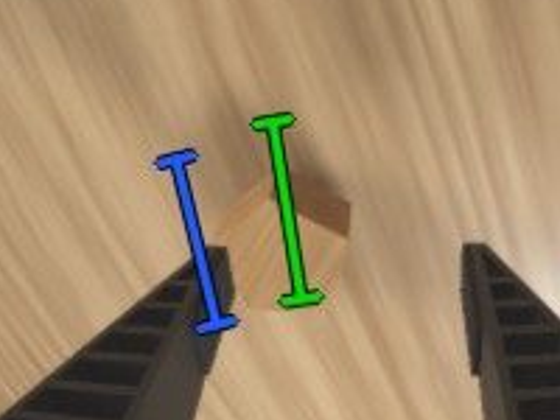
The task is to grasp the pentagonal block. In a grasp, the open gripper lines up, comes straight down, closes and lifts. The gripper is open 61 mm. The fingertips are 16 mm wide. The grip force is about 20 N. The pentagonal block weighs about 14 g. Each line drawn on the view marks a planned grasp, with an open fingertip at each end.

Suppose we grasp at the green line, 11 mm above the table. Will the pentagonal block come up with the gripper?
Yes
